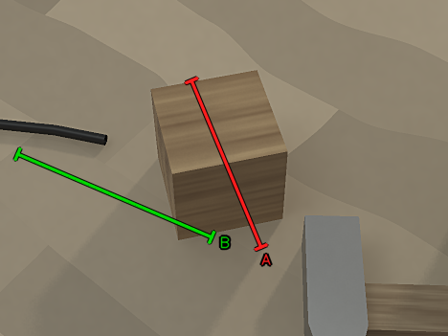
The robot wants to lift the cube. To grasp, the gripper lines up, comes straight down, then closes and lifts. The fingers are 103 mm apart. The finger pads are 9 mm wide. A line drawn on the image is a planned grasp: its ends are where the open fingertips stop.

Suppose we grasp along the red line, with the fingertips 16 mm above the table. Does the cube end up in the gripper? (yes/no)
yes
